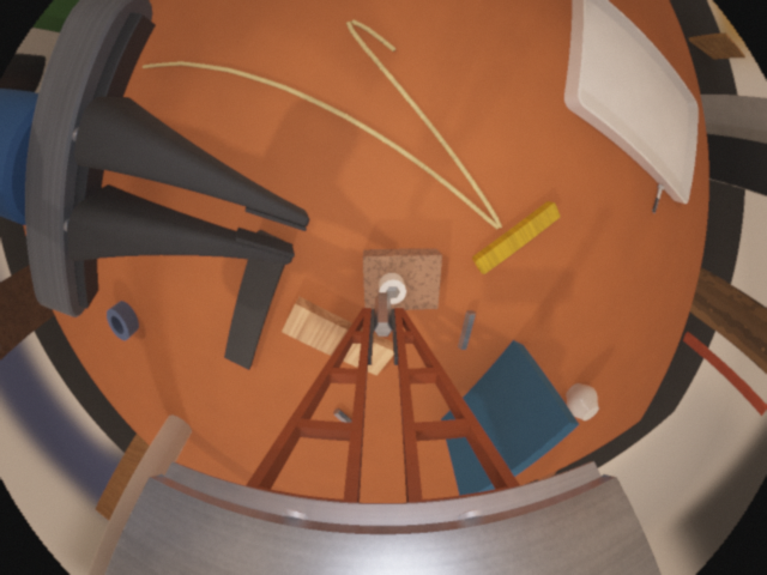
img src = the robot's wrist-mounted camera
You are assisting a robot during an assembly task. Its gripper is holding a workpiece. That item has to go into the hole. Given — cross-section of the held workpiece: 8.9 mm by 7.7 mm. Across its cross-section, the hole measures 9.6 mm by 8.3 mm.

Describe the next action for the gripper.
Tilt the workpiece's back end 2.4° to the right, pivoting on its leading end. Shift the workpiece 6 mm to the right and 1 mm away from the viewer. Then guide it straight in.
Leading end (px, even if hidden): [382, 297]
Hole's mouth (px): [392, 292]
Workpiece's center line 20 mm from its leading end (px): [382, 315]
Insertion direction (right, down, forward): [-0.04, -0.39, 0.92]
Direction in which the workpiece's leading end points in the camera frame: [0.00, -0.38, 0.92]
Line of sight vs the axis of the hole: 26.2°
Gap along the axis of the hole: 8 mm
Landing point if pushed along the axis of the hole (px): [382, 291]
